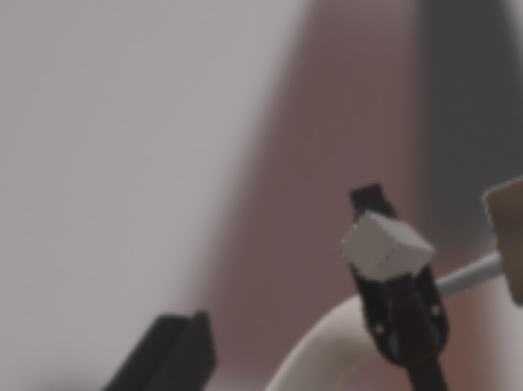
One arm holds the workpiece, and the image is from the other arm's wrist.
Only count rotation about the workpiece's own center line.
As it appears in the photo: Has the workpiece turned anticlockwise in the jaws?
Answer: Yes
